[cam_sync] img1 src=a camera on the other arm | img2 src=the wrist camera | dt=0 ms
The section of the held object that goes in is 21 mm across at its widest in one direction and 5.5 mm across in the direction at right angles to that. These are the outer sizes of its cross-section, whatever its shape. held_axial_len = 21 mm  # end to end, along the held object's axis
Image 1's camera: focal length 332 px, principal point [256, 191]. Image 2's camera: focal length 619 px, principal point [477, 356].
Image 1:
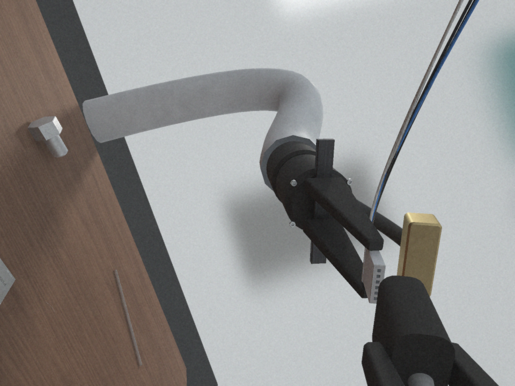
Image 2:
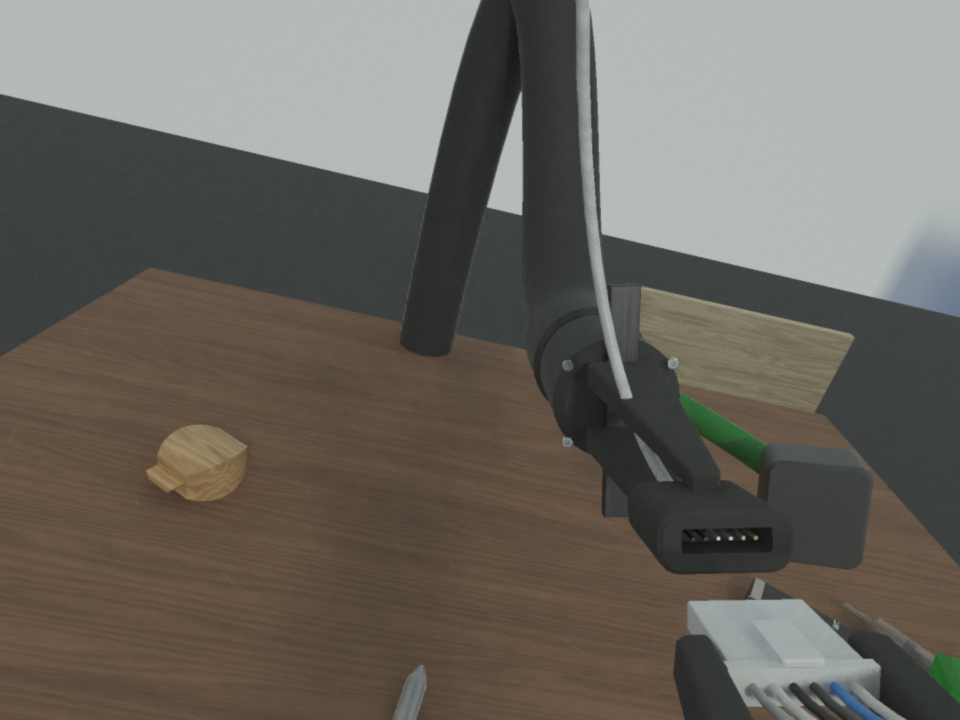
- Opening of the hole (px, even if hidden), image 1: [399, 313]
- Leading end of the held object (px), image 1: [377, 284]
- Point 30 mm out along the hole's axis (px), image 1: [385, 269]
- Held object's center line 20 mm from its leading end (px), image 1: [369, 263]
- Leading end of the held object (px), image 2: [744, 613]
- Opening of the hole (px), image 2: [727, 540]
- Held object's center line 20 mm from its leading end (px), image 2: [799, 681]
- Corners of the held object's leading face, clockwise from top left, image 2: [687, 600], [802, 598], [801, 627], [686, 628]
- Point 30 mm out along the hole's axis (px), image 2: [791, 595]
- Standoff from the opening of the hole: 33.0 mm
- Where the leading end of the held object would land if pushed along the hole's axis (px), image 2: [684, 549]
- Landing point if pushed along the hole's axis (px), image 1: [390, 335]
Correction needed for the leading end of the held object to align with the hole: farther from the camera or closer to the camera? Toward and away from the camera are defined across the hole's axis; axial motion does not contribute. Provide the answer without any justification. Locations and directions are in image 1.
Closer
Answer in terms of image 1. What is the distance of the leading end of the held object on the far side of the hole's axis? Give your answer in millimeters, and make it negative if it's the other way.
8.9
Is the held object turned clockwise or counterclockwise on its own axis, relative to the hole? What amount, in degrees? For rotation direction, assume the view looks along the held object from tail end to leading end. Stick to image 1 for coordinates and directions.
0°
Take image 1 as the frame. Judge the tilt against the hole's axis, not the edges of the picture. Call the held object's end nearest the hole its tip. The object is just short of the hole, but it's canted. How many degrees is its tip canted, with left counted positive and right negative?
-3°
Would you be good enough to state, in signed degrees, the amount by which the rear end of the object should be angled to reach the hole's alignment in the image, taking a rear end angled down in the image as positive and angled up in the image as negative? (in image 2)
-3°
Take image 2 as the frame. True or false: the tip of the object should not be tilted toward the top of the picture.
True
